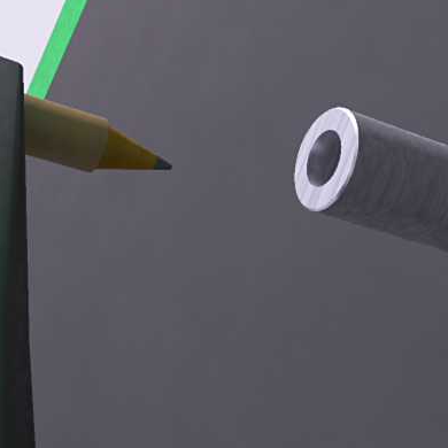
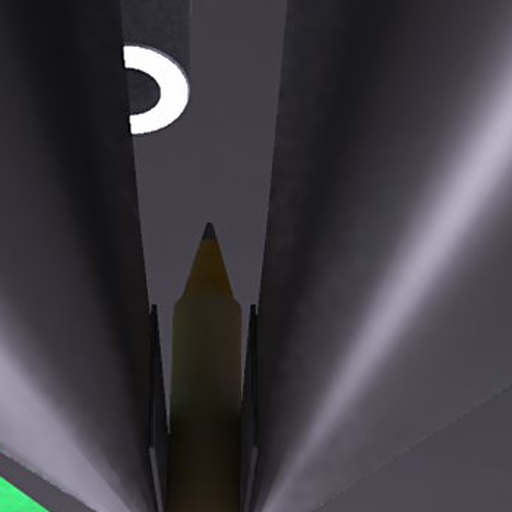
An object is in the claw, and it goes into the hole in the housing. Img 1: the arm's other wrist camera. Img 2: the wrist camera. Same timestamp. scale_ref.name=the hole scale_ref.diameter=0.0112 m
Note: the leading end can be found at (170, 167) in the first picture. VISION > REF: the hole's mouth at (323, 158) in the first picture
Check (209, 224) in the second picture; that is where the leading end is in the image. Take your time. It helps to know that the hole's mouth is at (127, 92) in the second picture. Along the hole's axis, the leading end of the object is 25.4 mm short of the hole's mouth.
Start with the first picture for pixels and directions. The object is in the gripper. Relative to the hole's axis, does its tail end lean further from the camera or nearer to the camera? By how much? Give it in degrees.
2 deg nearer
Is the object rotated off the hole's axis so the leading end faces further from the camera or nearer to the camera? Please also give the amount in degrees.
2 deg further
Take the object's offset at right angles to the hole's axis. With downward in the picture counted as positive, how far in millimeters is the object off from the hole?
+10.3 mm
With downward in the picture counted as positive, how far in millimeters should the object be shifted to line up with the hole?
-10.3 mm
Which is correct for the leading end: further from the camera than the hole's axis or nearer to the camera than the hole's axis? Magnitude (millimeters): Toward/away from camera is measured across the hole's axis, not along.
8.4 mm further
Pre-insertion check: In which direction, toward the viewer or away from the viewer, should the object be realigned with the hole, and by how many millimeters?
Toward the viewer, 8.4 mm
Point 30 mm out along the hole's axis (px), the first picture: (180, 110)
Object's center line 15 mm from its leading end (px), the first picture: (96, 145)
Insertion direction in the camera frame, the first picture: [0.90, 0.31, 0.32]
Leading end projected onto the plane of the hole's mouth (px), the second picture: (209, 87)
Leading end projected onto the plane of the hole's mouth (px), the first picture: (286, 202)
